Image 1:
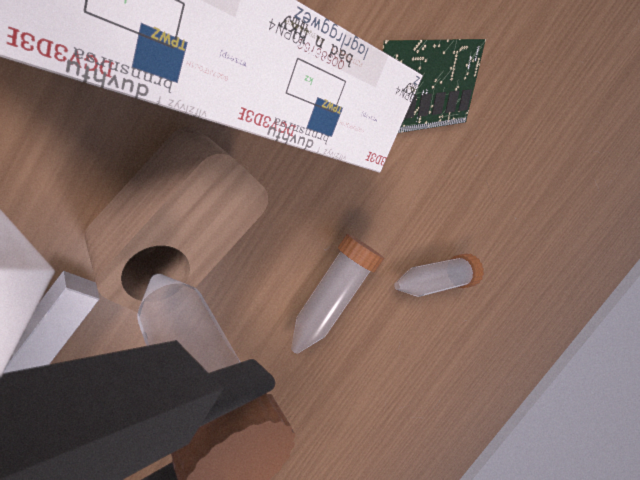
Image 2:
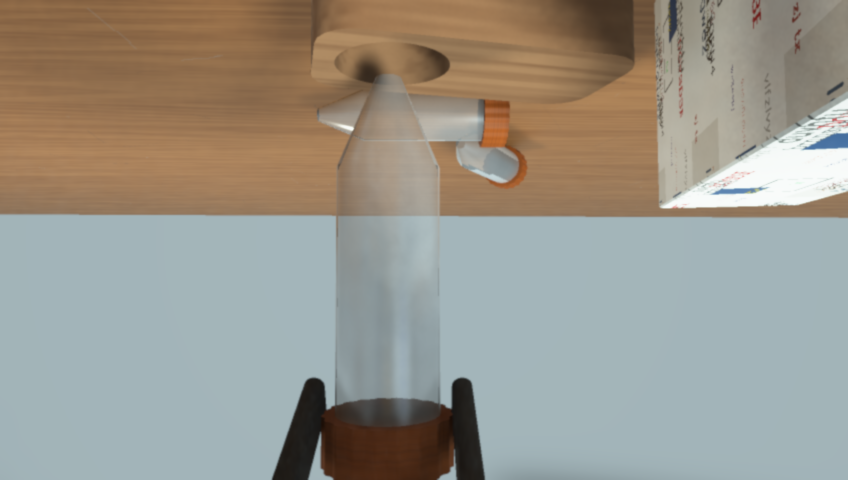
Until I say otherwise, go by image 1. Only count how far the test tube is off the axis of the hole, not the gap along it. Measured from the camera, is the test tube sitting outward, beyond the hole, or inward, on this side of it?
Outward
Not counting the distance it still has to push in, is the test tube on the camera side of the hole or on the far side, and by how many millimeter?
On the far side, 0.9 mm.
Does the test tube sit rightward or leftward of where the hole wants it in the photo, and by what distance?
Leftward, 0.7 mm
